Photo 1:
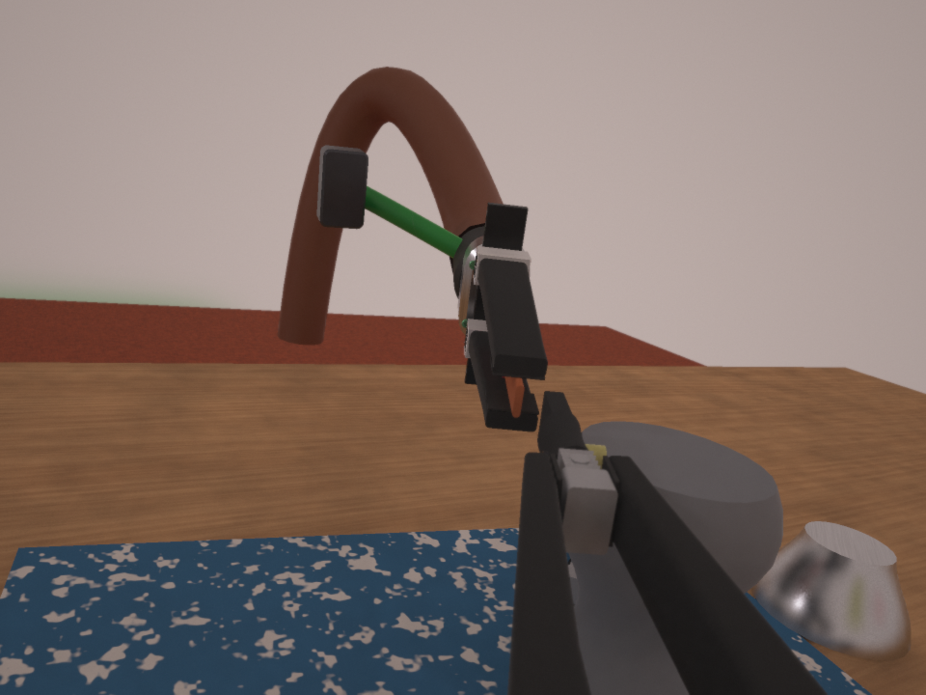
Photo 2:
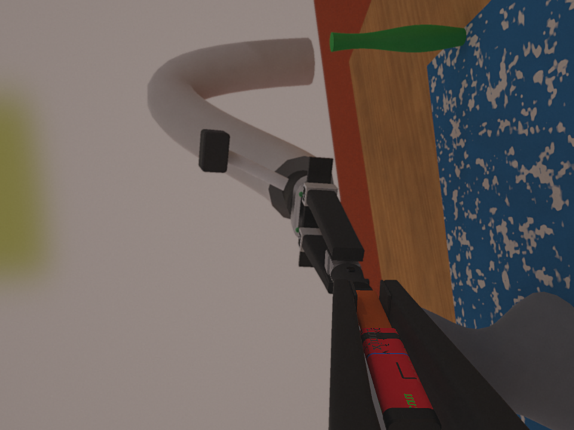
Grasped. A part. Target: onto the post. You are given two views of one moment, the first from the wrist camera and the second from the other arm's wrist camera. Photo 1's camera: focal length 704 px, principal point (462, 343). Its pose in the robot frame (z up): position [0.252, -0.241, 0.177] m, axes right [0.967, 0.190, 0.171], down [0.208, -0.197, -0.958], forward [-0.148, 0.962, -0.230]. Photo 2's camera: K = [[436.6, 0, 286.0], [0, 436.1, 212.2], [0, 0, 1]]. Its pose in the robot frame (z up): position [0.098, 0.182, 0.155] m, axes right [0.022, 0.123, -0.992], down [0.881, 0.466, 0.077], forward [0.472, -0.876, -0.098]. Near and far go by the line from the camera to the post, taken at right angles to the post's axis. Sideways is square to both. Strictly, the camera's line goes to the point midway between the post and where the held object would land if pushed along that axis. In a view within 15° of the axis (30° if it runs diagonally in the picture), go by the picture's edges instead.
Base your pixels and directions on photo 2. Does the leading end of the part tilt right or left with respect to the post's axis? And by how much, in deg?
3° right
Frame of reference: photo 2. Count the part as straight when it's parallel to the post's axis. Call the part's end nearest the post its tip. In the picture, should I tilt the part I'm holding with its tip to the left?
Yes
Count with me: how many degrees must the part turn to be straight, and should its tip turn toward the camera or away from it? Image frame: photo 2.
2 degrees, toward the camera.
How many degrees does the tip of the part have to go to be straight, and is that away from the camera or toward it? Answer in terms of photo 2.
2°, toward the camera
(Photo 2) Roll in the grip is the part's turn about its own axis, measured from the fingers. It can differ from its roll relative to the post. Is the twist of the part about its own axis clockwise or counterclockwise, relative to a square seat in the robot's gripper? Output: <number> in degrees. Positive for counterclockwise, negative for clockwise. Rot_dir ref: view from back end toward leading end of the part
-3
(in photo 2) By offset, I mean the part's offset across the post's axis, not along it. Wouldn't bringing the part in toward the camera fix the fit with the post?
Yes
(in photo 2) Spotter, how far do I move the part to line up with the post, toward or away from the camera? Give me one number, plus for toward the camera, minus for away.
+12 mm
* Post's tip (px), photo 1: (518, 401)
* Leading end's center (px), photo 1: (550, 413)
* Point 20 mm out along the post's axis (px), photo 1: (523, 426)
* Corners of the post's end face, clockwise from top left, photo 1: (516, 385), (524, 386), (519, 417), (511, 416)
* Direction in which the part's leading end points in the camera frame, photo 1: [-0.02, -0.30, 0.95]
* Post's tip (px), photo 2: (362, 293)
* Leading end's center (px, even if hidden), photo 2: (363, 312)
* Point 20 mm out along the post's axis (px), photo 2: (356, 277)
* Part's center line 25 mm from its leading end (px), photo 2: (354, 290)
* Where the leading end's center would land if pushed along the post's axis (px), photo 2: (365, 315)
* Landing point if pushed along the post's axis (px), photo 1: (549, 409)
